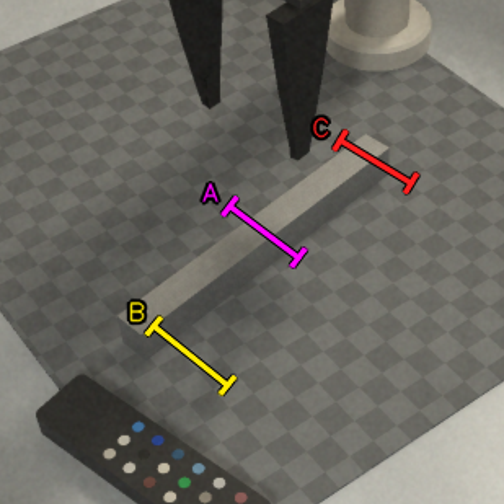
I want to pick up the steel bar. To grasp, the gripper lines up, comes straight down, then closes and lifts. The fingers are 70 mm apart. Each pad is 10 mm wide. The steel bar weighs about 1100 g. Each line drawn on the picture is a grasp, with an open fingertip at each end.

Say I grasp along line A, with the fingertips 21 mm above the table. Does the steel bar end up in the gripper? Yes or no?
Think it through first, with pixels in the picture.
Open fingertips: (229, 206) and (298, 257)
Way in: clear.
The fingers overlap it by 4 mm from their tips.
Width at the pads: 23 mm
Once gripped, the pads press on it head-on.
Weight: about 1100 g
Center of mass: (263, 239), 0 mm horizontally from the middle of where it's gripped
The pads can hold that.
Answer: Yes
